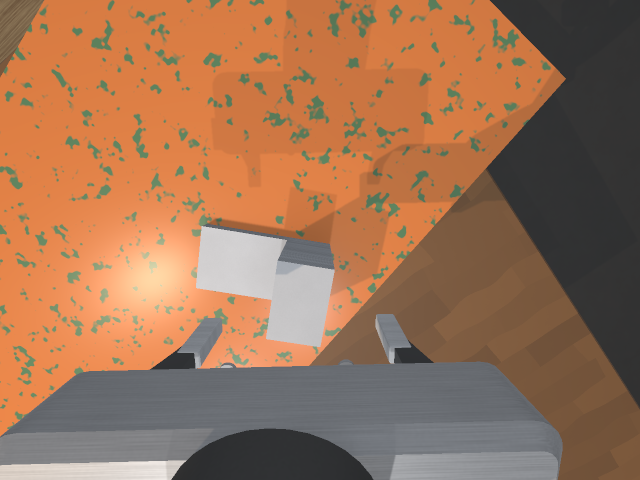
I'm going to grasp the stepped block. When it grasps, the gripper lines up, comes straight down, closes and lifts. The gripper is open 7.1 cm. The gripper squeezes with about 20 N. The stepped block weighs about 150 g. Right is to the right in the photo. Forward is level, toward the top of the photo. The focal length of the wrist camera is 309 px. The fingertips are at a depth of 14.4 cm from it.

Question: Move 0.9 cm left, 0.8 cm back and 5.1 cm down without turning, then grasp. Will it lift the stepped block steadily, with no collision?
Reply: Yes.

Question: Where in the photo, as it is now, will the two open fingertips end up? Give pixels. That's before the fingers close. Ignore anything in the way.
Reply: (232, 298) and (345, 296)

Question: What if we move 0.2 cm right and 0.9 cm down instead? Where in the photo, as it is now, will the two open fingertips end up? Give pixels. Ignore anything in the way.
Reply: (232, 316) and (376, 312)

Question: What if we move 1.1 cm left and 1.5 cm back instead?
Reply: (202, 353) and (352, 350)

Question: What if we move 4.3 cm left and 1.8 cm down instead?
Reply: (150, 309) and (287, 305)
